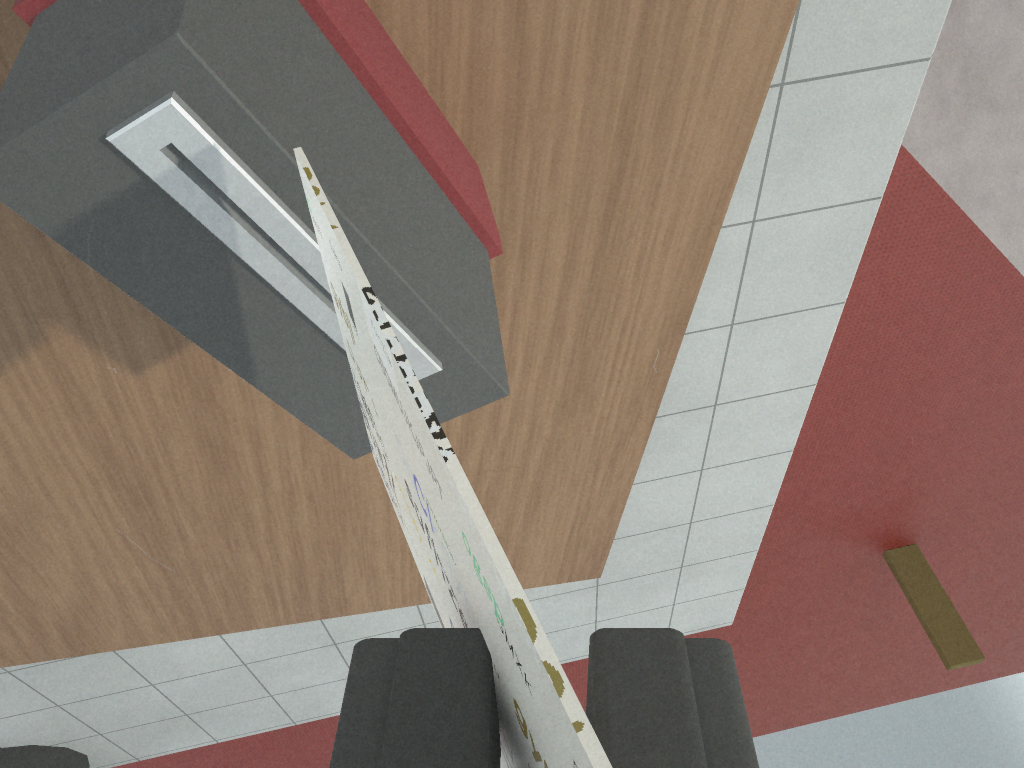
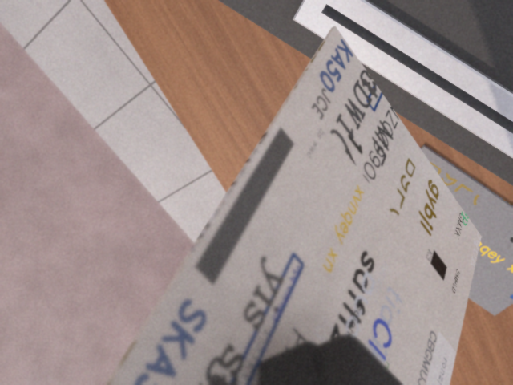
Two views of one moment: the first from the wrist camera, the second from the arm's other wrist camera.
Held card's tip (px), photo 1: (343, 327)
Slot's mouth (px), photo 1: (303, 276)
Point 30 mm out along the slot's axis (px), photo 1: (295, 436)
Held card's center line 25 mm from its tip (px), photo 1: (395, 450)
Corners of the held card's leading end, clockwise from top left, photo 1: (295, 158), (303, 157), (377, 449), (372, 451)
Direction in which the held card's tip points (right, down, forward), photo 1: [-0.39, -0.62, 0.68]
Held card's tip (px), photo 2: (413, 140)
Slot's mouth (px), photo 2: (437, 80)
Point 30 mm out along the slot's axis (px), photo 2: (435, 139)
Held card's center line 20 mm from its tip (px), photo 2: (386, 214)
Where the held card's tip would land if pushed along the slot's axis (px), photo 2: (416, 111)
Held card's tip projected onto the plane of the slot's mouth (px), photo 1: (343, 252)
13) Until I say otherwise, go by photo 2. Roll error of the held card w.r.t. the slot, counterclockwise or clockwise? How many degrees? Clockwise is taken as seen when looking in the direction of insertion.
26° clockwise
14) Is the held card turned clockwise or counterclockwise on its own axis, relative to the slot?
Clockwise
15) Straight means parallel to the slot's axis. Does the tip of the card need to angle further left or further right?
Further left
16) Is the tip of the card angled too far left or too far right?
Too far right
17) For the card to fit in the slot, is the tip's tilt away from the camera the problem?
No
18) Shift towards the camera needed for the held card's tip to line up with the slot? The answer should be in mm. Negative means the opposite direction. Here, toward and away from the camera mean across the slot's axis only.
7.0
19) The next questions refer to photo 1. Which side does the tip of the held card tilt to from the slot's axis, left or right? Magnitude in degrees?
14° left
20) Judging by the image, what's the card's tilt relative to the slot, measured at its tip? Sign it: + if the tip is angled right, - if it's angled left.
-14°
